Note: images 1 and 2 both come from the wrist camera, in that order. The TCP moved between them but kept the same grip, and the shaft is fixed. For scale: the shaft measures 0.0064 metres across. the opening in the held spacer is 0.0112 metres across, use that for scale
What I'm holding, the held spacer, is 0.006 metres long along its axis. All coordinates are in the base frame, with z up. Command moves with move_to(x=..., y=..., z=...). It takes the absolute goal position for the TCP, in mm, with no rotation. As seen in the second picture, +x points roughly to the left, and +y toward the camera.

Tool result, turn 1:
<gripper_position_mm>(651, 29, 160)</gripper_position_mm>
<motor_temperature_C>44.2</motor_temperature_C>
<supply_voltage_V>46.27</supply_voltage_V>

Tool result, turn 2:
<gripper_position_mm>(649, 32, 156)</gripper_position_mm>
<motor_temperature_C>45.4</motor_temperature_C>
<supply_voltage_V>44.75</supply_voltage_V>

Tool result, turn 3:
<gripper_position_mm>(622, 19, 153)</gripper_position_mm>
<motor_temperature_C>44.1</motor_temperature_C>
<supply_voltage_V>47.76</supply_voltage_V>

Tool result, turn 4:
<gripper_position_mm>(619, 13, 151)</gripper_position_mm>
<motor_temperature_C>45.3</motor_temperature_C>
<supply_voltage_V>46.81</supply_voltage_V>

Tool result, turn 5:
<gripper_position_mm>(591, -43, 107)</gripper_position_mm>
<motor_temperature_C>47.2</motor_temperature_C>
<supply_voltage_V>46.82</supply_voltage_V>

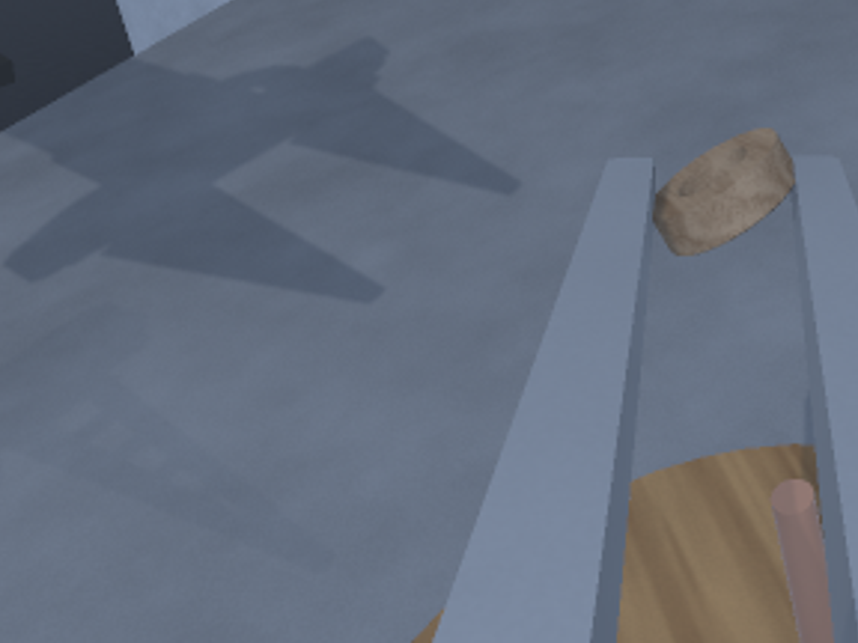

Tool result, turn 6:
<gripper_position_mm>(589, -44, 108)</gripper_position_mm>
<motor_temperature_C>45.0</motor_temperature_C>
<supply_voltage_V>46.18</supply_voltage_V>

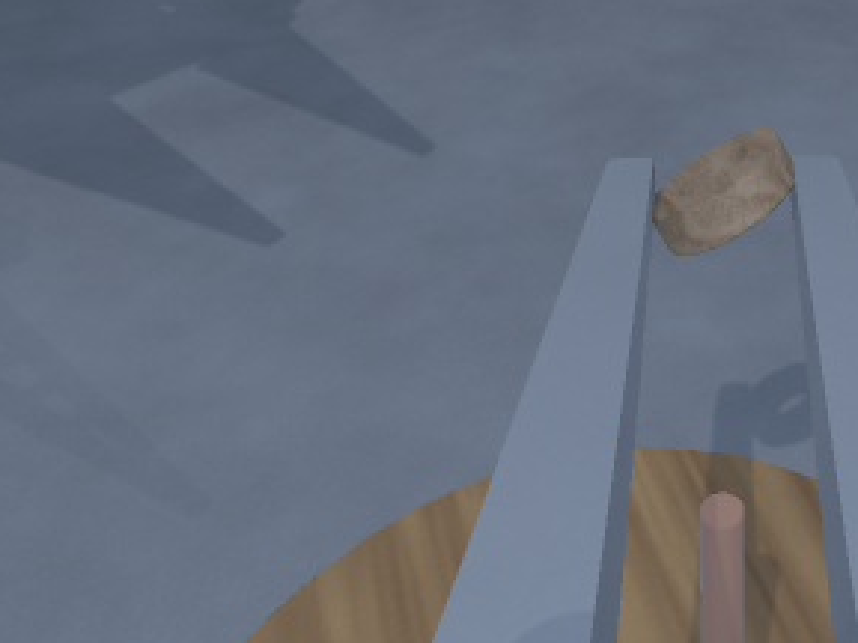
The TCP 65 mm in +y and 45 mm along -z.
move_to(x=589, y=21, z=63)
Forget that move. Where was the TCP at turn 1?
(651, 29, 160)
